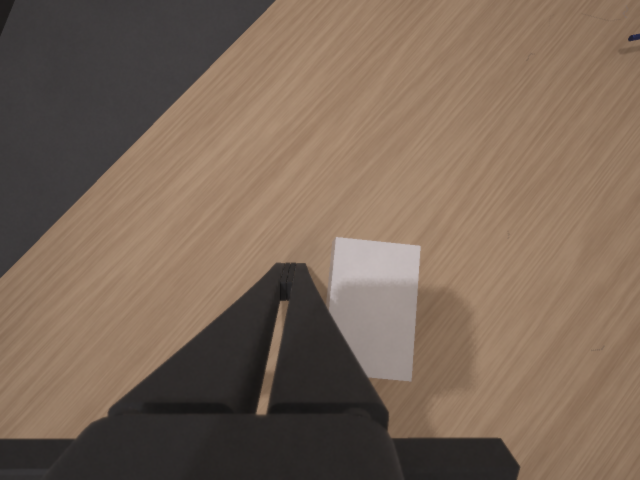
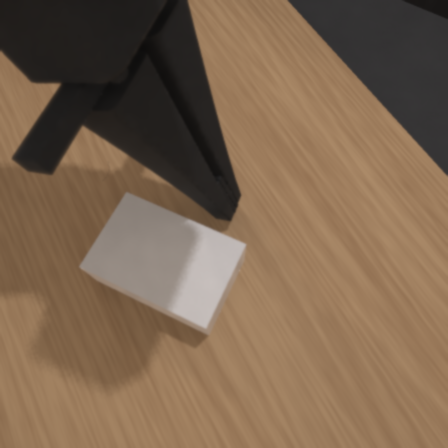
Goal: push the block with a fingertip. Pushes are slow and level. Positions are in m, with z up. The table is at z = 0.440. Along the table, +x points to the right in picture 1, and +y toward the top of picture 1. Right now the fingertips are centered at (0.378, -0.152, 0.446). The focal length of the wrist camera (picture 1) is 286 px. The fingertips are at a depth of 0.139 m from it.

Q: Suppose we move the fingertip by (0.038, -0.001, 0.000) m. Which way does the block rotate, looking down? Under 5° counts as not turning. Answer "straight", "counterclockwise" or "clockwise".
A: clockwise

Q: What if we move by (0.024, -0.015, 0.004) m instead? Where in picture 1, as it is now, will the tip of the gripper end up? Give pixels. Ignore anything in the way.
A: (341, 303)

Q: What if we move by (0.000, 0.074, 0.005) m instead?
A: (291, 119)

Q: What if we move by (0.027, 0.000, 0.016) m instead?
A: (350, 270)
